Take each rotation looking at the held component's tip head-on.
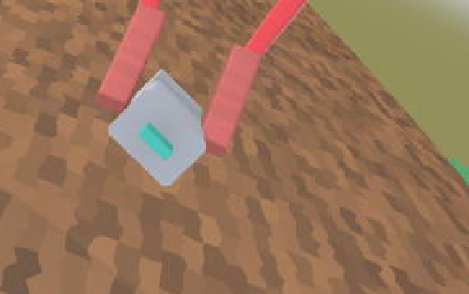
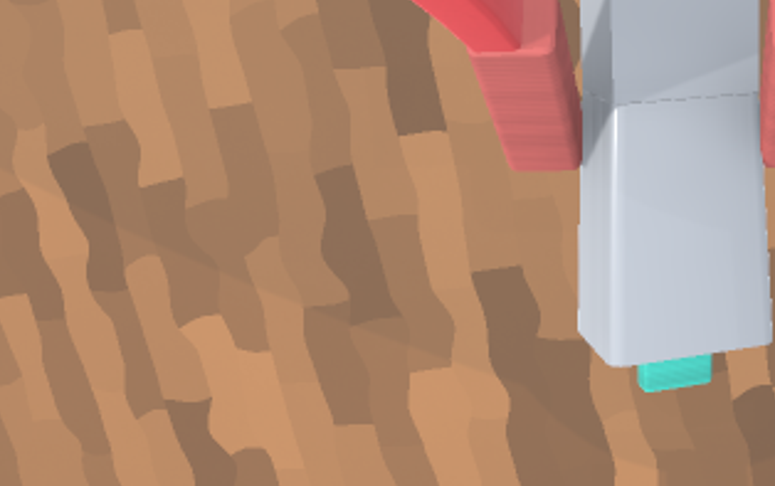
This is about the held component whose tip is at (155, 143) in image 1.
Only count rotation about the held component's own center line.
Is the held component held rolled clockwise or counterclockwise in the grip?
Clockwise
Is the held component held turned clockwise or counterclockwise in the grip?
Clockwise
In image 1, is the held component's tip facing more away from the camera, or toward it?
Toward
